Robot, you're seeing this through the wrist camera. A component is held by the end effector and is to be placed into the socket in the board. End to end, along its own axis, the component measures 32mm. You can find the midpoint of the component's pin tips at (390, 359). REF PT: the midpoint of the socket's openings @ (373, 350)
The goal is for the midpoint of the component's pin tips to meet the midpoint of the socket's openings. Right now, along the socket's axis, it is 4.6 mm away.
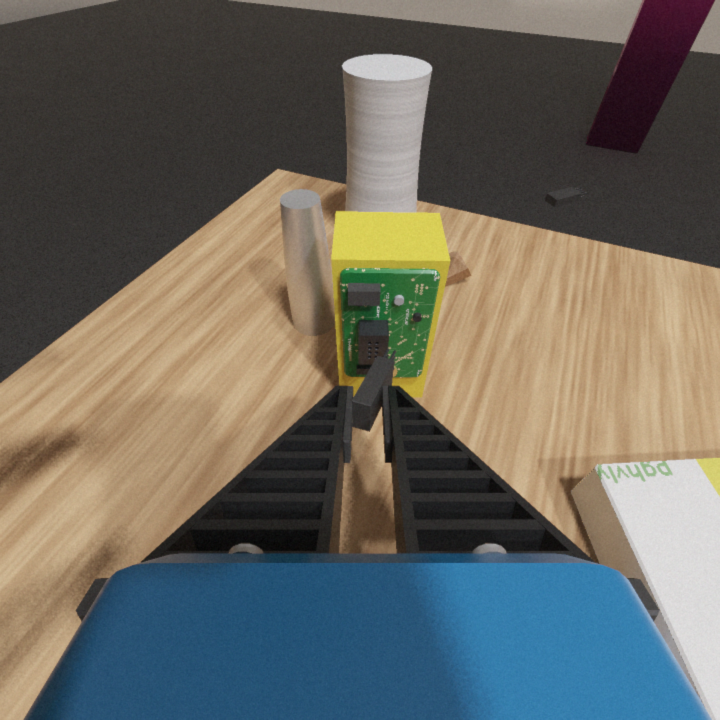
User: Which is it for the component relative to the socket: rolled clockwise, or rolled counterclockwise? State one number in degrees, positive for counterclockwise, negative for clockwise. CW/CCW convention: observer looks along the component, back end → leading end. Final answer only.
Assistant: 1
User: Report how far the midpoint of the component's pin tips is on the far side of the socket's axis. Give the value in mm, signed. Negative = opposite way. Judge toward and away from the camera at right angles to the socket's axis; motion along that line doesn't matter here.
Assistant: 0
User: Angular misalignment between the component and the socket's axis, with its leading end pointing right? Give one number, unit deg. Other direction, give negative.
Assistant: 19
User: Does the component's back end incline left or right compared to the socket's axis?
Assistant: Left
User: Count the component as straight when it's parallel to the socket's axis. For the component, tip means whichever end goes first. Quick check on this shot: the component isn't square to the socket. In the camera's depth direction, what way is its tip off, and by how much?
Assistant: Away from the camera, 15°
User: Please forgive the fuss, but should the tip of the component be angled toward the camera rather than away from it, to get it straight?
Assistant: Yes
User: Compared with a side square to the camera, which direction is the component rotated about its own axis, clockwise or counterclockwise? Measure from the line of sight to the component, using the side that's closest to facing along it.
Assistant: Counterclockwise
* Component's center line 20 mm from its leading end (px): (373, 393)
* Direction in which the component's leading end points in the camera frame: [0.33, -0.55, 0.76]
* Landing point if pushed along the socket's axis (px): (390, 349)
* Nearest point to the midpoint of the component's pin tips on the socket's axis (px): (373, 360)
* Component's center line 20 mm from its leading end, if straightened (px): (393, 405)
